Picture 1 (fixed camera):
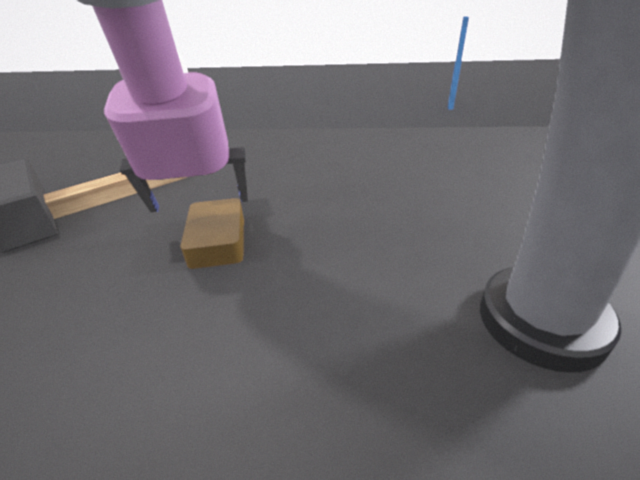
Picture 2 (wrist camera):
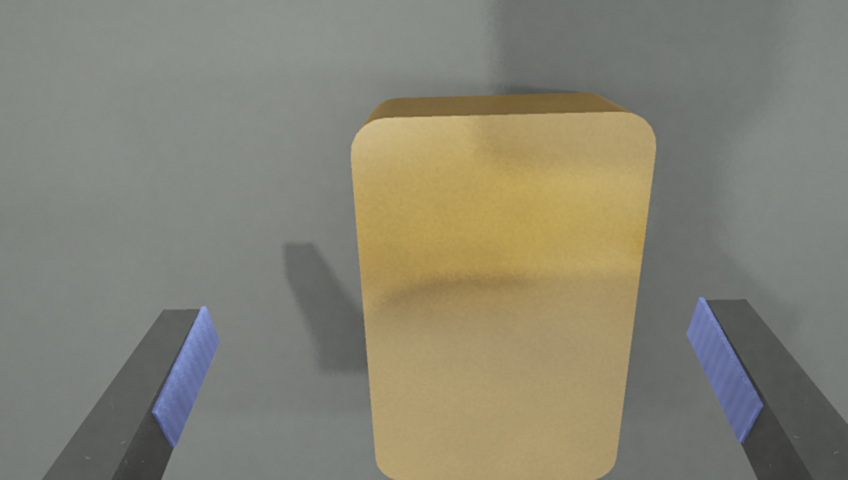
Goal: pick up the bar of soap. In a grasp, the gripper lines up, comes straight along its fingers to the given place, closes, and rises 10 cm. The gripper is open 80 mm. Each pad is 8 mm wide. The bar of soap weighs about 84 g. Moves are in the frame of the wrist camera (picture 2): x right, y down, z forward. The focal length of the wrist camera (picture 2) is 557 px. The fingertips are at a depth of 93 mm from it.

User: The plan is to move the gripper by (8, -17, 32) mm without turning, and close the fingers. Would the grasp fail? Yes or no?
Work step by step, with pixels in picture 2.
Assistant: Open fingertips: (303, 226) and (661, 218)
Their height above the table: 3 mm
Way in: clear.
The fingers overlap it by 23 mm from their tips.
Width at the pads: 52 mm
Once gripped, the pads press on it head-on.
Weight: about 84 g
Center of mass: (492, 295)
The pads can hold that.
Answer: No

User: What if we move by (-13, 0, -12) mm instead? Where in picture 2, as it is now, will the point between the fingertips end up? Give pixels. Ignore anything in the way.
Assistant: (362, 332)

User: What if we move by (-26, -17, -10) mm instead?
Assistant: (280, 217)

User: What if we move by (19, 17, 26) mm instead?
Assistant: (529, 383)

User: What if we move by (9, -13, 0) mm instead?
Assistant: (503, 240)

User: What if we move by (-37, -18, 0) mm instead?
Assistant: (228, 209)

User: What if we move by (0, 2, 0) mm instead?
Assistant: (448, 330)
